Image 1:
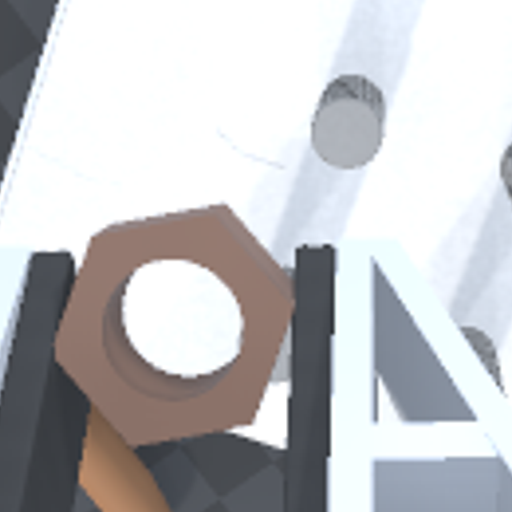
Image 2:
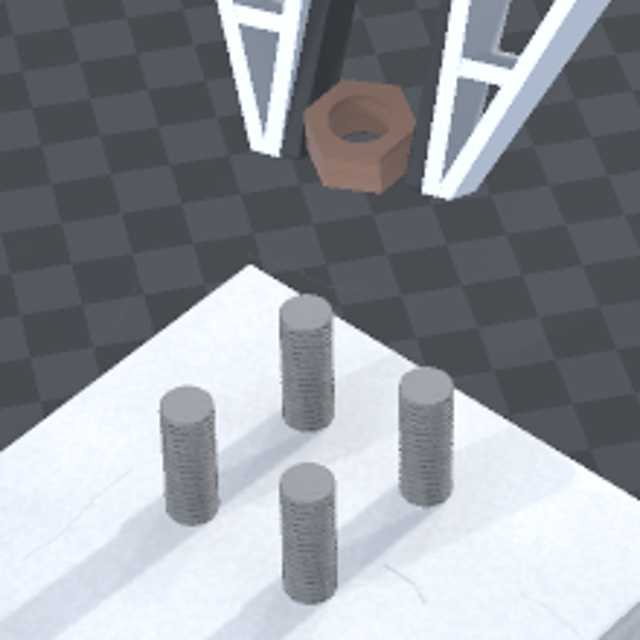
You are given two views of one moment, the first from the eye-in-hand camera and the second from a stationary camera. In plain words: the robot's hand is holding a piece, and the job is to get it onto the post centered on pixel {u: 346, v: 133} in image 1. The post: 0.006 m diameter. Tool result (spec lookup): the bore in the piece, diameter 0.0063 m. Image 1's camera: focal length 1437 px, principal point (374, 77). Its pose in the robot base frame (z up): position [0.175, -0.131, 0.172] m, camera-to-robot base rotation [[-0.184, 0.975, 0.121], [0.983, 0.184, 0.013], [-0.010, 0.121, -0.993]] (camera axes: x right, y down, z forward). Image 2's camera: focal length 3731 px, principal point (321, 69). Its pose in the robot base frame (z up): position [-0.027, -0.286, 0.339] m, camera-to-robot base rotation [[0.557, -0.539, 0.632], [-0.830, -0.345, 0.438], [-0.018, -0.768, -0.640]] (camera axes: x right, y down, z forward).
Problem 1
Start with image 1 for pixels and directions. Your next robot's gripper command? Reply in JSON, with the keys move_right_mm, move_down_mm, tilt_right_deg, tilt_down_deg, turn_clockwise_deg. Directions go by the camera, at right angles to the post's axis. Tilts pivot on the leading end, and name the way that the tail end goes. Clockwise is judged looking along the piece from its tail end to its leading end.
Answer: {"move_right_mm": 6.3, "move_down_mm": -1.2, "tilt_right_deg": 0, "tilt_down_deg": 6, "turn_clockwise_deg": 0}
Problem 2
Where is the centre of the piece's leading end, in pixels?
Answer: (188, 310)
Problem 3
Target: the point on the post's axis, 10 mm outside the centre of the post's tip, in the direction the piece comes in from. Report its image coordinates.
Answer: (342, 155)
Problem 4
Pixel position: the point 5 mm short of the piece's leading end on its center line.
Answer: (172, 330)
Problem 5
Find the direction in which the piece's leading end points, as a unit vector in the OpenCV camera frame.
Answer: [0.01, -0.02, 1.00]
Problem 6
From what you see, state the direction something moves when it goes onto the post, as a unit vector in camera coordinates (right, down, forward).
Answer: [0.01, -0.12, 0.99]
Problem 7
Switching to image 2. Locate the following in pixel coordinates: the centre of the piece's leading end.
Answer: (363, 155)
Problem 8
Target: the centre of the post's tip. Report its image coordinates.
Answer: (307, 481)
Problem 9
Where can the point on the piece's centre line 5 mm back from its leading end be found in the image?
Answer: (360, 119)
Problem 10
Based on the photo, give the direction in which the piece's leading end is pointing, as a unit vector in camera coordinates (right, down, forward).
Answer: [0.06, 0.70, 0.71]
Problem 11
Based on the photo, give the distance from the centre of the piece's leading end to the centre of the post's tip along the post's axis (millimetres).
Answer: 45.9
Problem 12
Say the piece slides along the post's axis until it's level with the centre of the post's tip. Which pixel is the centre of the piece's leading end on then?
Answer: (368, 490)
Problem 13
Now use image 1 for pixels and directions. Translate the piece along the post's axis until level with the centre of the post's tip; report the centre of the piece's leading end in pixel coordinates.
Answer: (268, 148)
